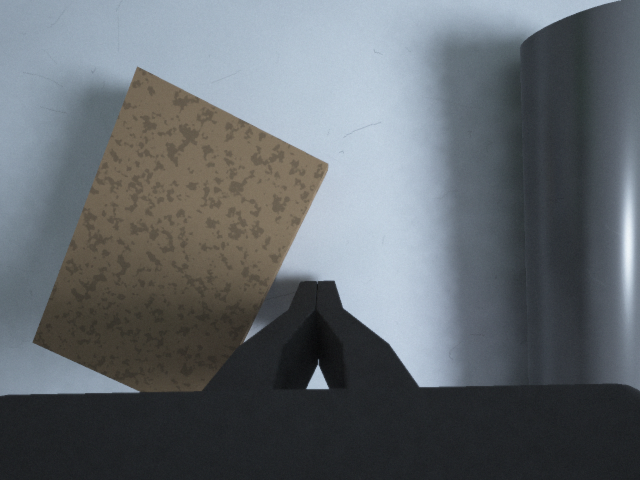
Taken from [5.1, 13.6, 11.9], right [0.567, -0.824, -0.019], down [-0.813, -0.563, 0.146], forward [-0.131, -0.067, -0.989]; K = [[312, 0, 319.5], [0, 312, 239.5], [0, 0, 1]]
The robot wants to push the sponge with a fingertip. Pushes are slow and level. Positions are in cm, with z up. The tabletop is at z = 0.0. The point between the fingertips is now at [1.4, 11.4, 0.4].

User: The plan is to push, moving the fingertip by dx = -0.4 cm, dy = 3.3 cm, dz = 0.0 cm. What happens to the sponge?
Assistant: It slides along with almost no turn.

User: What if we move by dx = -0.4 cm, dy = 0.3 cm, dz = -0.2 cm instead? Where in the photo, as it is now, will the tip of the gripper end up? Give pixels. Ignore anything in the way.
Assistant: [307, 307]

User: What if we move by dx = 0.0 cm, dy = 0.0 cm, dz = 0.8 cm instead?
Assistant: [317, 314]
